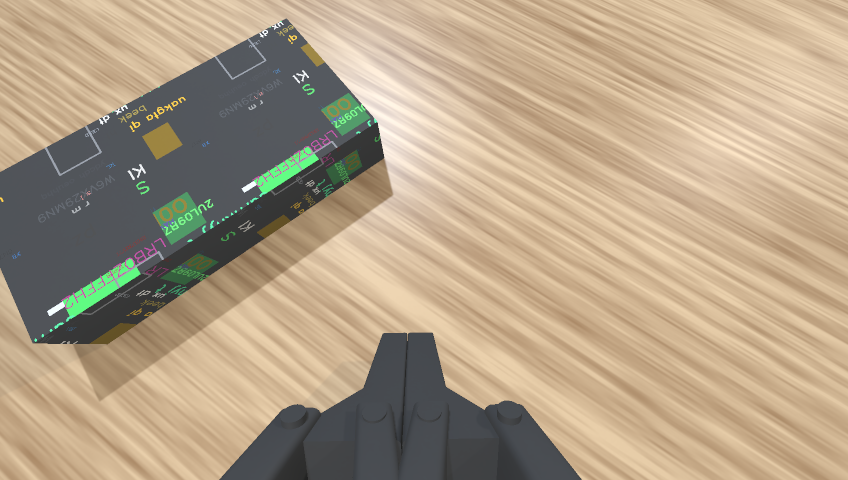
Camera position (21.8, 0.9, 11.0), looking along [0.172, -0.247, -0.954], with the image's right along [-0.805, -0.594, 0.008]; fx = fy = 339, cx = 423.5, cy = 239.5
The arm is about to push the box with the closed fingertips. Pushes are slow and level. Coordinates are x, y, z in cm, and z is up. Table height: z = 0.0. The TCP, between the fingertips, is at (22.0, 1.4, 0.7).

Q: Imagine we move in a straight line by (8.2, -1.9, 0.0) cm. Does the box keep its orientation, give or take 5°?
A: No.

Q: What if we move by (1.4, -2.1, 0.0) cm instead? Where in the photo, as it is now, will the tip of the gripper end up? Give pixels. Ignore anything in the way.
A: (414, 270)
